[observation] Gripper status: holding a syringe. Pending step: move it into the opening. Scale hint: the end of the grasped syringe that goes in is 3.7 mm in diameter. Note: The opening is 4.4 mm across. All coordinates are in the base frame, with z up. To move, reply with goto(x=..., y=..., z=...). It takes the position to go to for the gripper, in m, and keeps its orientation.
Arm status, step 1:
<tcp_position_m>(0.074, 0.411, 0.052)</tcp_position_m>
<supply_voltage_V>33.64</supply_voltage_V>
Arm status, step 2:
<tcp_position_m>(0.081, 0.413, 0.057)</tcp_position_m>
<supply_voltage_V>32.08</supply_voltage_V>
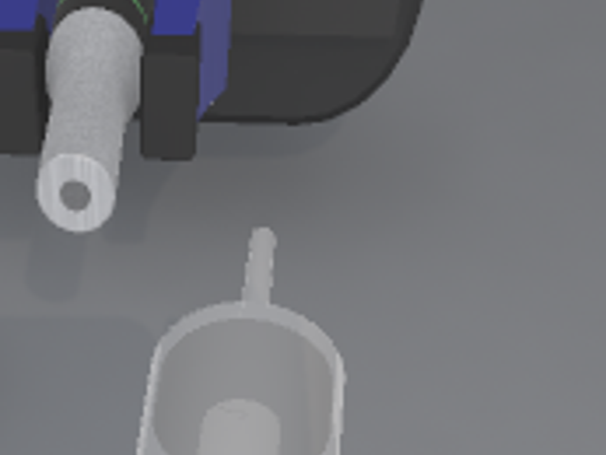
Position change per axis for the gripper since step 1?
(0.007, 0.002, 0.005)

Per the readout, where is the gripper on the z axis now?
0.057 m

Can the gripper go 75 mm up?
goto(x=0.081, y=0.413, z=0.132)
